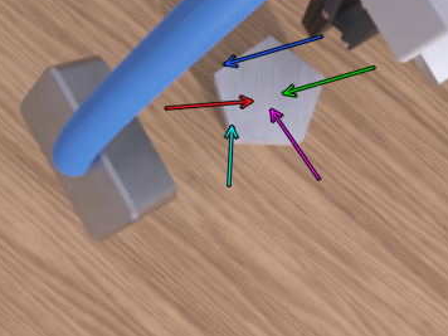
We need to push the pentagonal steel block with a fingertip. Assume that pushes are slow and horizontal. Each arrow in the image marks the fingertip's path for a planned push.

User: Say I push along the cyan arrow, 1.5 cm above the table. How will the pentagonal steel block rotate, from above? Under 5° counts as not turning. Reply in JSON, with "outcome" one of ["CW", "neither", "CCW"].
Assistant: {"outcome": "CW"}
